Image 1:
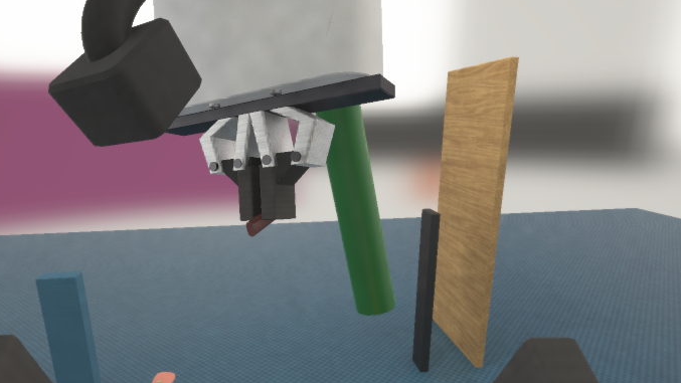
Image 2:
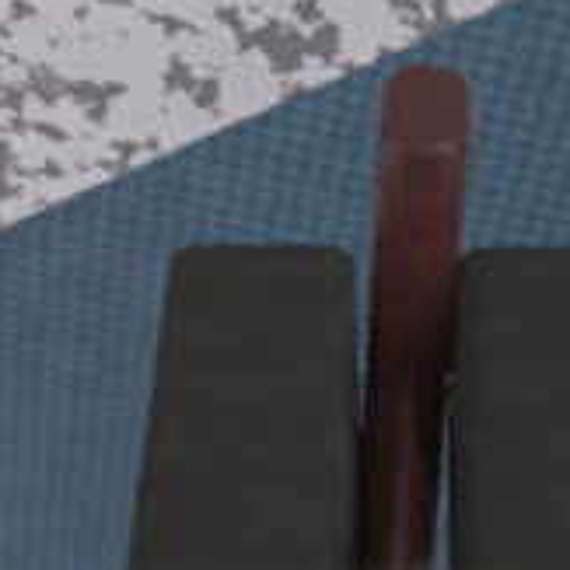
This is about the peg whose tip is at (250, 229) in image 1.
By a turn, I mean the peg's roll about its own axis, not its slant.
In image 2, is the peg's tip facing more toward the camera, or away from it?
toward
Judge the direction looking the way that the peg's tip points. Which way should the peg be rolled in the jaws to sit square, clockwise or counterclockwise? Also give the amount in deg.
2.0 degrees clockwise
